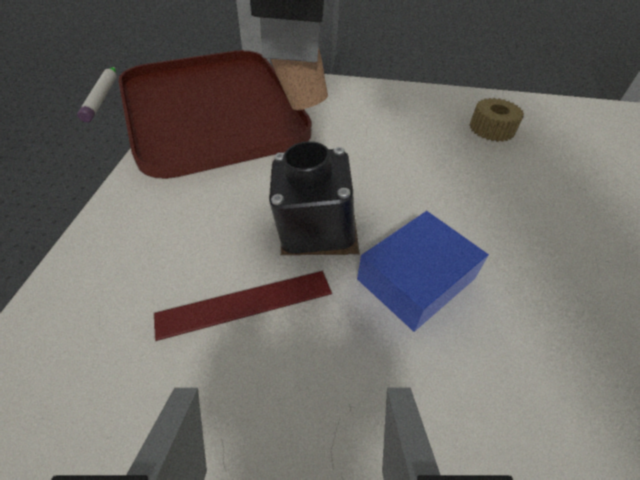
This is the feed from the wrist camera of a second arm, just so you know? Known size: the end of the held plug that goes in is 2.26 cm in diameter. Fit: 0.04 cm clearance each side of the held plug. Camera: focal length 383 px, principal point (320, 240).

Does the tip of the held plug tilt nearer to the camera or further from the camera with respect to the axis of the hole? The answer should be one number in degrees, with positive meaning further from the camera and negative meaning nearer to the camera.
-13
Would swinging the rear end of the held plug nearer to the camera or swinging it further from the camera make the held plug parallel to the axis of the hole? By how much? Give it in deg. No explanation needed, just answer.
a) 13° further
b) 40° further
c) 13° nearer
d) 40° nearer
c
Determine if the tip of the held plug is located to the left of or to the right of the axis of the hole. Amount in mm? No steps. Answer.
6 mm right
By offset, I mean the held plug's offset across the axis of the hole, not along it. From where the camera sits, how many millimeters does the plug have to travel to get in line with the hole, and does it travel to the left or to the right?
6 mm, to the left
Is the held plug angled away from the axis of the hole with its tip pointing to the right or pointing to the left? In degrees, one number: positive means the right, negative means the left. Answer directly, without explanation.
10
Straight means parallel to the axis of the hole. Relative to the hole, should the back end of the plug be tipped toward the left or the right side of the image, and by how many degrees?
Toward the right side, 10 degrees
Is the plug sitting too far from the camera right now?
Yes
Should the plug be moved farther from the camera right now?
No
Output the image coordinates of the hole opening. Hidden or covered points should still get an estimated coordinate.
(306, 155)
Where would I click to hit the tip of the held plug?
(309, 101)
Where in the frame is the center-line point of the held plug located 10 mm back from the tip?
(303, 81)
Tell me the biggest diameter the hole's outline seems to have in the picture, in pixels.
42
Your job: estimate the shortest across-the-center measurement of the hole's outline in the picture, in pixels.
26
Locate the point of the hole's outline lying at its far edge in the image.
(304, 142)
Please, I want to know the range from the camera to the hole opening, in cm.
21.6 cm
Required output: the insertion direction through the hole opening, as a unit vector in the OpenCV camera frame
[0.10, 0.65, 0.75]
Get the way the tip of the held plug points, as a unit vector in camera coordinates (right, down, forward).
[0.29, 0.76, 0.58]
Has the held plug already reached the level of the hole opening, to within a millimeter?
No
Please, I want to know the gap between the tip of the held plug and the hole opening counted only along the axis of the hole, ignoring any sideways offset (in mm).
28
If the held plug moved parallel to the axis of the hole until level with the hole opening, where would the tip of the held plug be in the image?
(316, 148)
